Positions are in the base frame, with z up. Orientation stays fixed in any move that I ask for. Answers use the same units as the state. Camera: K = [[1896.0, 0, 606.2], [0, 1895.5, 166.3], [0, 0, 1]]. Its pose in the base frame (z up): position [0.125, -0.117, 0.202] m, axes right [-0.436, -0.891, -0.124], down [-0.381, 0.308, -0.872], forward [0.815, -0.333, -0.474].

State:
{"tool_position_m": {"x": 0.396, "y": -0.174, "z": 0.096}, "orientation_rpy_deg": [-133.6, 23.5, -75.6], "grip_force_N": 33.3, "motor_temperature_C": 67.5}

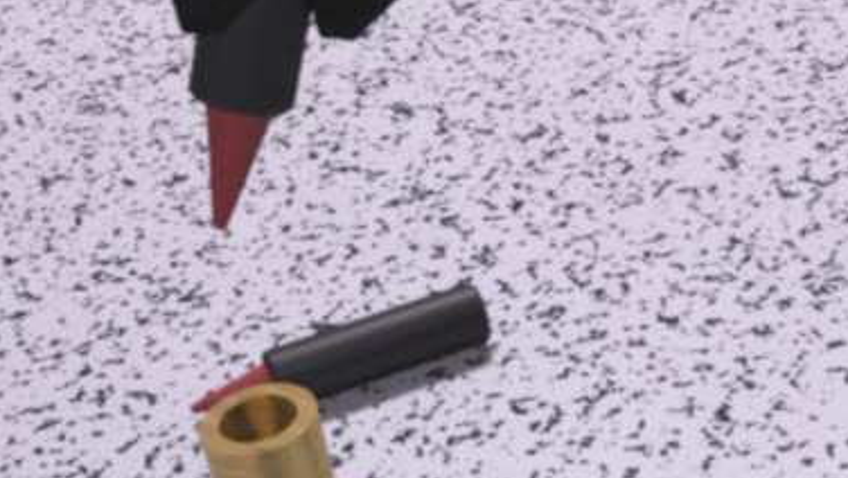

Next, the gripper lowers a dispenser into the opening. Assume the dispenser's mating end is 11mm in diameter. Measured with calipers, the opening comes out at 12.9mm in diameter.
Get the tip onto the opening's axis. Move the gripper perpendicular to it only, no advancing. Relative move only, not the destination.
{"x": -0.007, "y": 0.003, "z": 0.000}
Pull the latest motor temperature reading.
67.5 C
